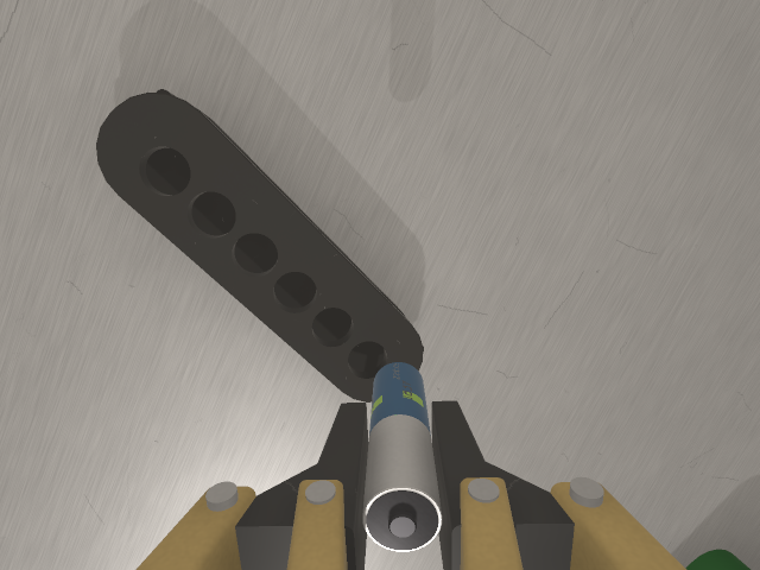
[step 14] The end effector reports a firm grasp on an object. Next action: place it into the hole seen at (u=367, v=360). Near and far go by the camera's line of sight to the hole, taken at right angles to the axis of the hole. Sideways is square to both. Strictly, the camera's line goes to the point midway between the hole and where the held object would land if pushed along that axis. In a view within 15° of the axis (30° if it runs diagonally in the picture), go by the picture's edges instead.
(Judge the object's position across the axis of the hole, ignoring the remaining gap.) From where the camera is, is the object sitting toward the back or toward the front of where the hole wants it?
front
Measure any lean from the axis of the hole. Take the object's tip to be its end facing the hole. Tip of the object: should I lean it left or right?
Left.
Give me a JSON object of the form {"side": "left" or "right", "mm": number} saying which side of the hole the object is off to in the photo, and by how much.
{"side": "right", "mm": 6.0}
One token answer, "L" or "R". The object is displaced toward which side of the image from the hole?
R
